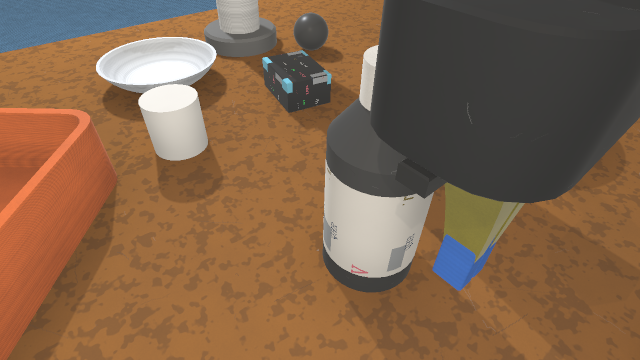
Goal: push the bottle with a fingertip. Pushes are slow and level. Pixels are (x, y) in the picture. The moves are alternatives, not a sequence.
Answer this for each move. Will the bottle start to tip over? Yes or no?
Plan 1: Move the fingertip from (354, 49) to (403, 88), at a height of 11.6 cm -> Yes
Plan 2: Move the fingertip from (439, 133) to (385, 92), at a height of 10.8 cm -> Yes
